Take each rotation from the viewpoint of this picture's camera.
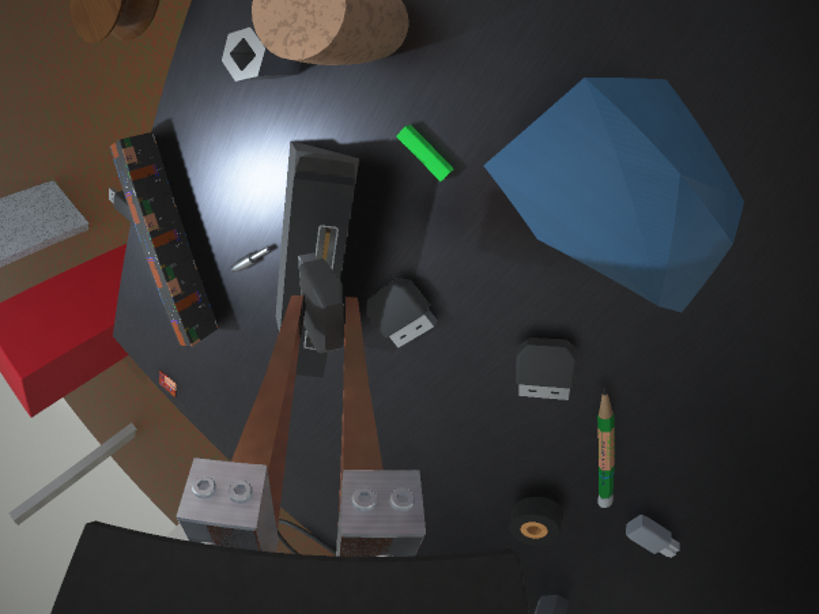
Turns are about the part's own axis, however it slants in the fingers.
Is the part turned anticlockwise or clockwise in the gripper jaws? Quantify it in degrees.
3° anticlockwise
